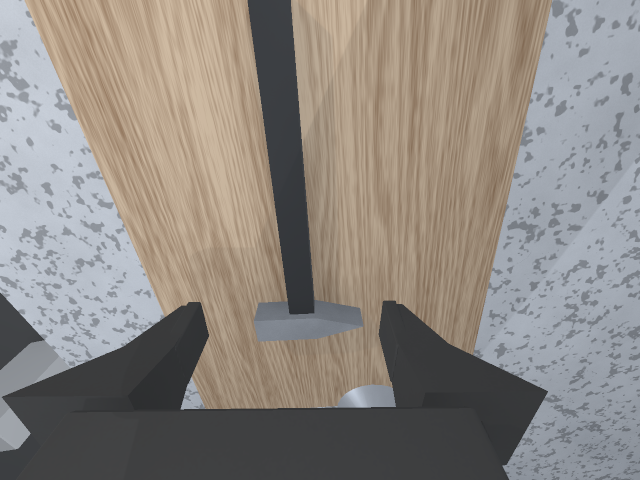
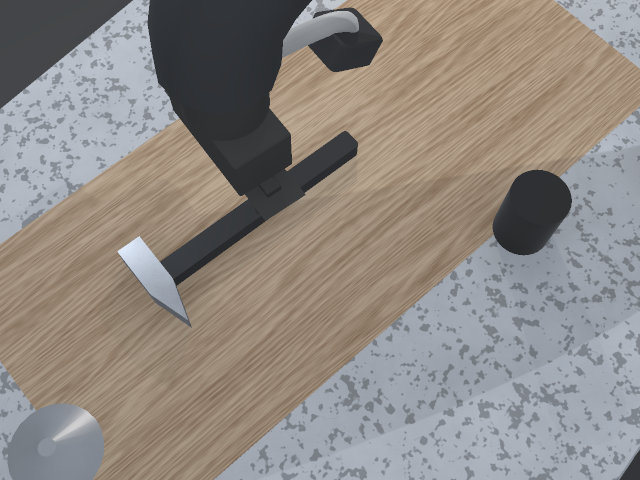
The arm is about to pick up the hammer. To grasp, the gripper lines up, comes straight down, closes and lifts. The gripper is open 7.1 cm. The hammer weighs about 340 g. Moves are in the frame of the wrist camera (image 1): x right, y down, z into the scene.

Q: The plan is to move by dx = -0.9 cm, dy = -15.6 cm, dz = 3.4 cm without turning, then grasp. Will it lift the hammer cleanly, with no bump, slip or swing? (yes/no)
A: no

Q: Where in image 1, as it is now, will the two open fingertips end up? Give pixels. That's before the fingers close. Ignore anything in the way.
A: (213, 2) and (350, 2)

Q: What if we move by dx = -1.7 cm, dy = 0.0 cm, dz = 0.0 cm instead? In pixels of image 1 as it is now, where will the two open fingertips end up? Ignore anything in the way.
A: (164, 319) and (339, 317)

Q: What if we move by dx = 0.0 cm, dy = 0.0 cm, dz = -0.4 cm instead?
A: (201, 321) and (382, 320)
